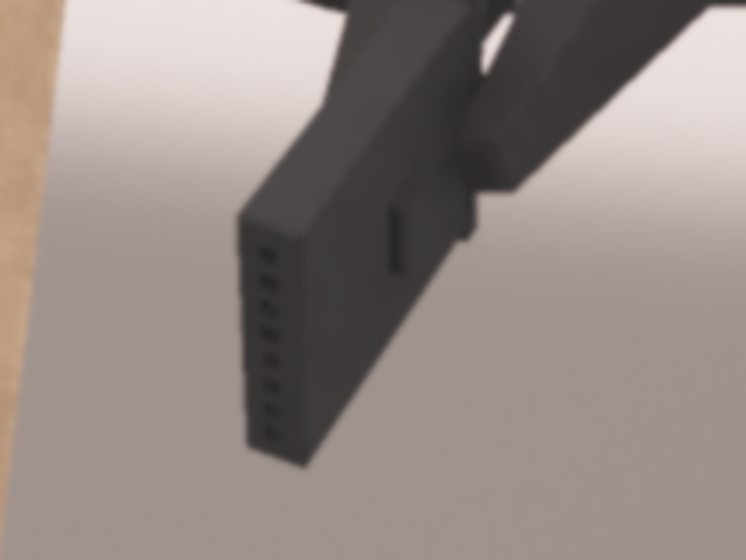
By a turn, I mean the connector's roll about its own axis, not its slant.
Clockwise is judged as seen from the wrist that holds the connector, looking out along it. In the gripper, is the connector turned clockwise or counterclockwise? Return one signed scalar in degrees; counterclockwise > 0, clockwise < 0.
21
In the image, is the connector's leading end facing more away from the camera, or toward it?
Toward
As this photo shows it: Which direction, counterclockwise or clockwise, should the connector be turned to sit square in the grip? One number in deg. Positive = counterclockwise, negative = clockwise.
21
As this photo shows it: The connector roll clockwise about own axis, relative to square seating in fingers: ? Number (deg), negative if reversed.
21
